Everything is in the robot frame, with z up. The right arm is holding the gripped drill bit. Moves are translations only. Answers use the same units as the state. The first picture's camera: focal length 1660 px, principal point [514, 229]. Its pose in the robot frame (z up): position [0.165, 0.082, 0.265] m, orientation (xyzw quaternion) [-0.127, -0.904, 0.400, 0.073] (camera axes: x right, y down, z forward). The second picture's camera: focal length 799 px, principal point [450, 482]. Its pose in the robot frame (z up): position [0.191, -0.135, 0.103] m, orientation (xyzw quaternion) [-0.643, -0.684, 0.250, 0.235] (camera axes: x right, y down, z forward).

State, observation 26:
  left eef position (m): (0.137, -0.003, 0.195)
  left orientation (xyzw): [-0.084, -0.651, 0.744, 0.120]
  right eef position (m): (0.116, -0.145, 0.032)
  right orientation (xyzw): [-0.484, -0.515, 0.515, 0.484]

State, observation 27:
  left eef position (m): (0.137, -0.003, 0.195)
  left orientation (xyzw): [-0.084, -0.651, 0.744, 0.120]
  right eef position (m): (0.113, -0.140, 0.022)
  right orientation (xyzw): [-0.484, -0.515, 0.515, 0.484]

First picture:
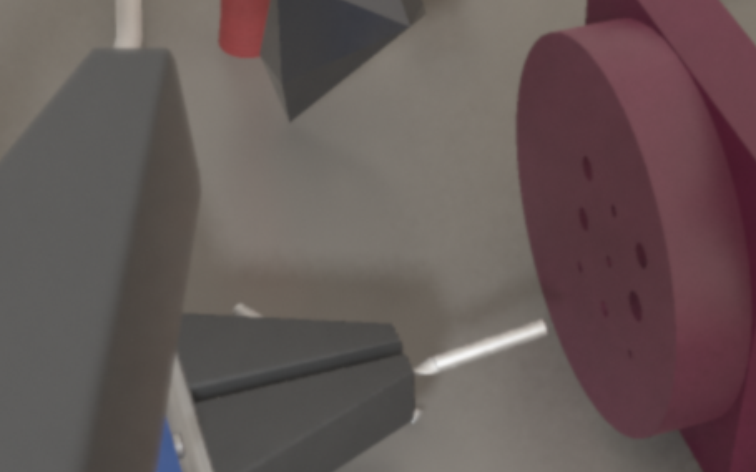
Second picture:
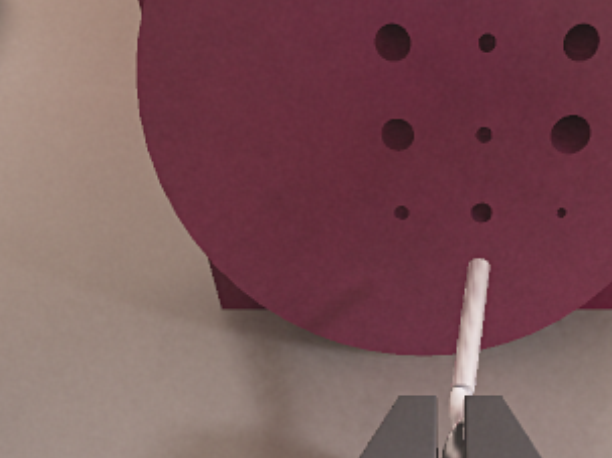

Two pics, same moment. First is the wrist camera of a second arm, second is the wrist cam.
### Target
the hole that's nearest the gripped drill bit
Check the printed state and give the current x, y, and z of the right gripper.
(0.113, -0.140, 0.022)
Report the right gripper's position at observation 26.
(0.116, -0.145, 0.032)
